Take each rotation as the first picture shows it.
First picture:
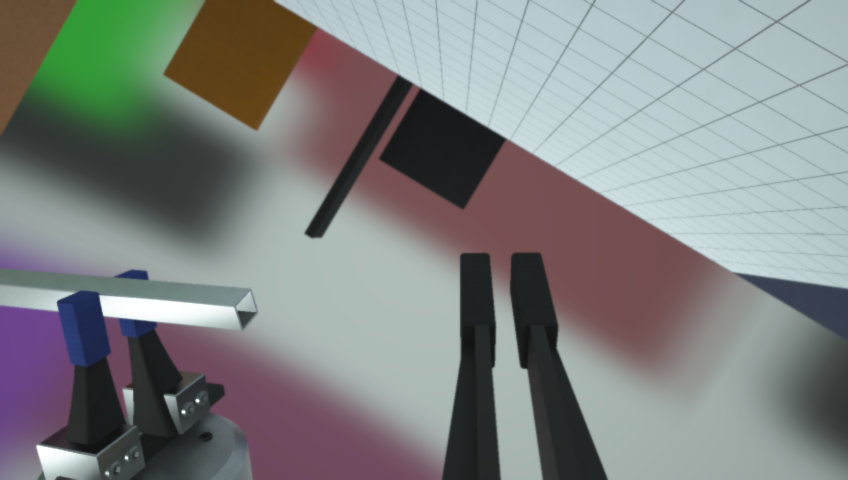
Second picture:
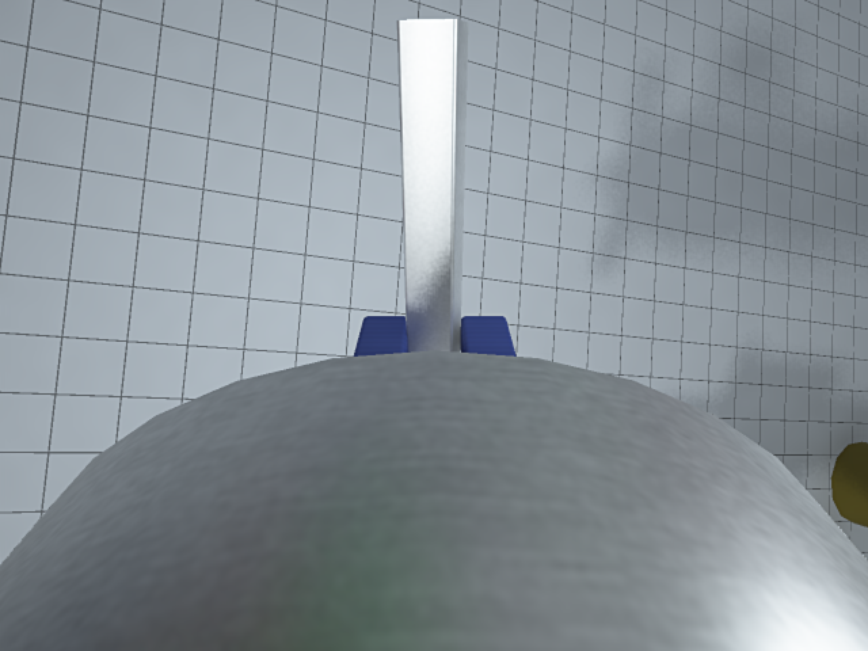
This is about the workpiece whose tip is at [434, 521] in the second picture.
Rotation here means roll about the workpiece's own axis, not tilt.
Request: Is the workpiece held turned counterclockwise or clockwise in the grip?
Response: Counterclockwise
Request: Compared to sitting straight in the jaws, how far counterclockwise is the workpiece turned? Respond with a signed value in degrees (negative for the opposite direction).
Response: 14
